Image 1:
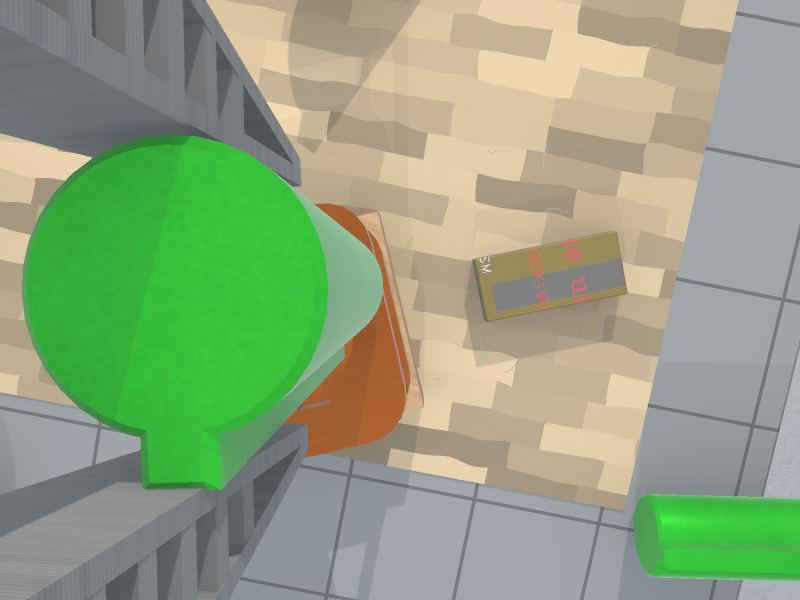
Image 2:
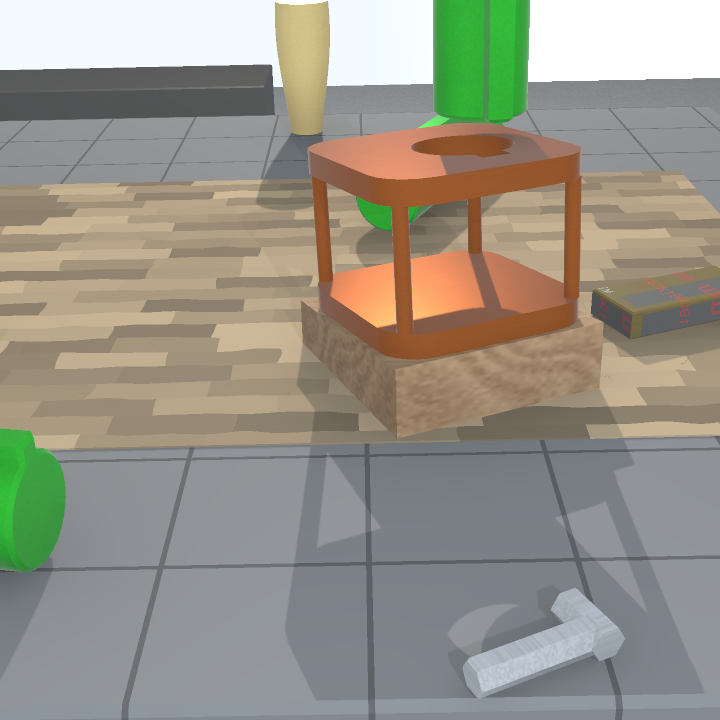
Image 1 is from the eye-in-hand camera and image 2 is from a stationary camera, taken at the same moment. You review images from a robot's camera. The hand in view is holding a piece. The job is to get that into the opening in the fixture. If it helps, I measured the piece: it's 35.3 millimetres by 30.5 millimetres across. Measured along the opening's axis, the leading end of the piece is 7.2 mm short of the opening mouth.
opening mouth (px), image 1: (297, 336)
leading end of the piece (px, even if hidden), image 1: (329, 285)
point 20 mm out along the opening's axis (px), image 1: (282, 339)
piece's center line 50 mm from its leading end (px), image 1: (298, 286)
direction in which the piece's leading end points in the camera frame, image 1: [0.01, -0.03, 1.00]
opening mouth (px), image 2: (462, 144)
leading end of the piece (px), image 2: (479, 112)
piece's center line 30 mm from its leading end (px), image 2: (481, 16)
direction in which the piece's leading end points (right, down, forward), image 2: [0.03, 0.92, 0.39]
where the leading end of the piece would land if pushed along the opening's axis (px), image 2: (480, 134)
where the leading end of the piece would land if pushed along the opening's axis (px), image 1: (332, 286)

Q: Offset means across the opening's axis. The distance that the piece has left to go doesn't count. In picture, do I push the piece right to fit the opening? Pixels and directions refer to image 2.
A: No

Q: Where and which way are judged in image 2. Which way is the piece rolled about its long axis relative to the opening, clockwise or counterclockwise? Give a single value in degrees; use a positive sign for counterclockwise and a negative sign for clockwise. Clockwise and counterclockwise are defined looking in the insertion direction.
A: -11.8

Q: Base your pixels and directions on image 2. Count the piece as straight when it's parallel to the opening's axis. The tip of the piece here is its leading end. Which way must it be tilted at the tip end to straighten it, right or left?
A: right

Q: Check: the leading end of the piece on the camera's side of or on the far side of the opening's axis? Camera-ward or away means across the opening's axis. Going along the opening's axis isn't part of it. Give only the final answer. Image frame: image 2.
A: far side

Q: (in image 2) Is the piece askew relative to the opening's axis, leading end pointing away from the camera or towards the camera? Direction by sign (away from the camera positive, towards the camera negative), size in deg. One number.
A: 1.1

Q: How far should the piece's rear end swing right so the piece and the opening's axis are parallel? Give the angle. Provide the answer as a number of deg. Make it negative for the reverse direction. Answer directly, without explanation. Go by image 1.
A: -1.4
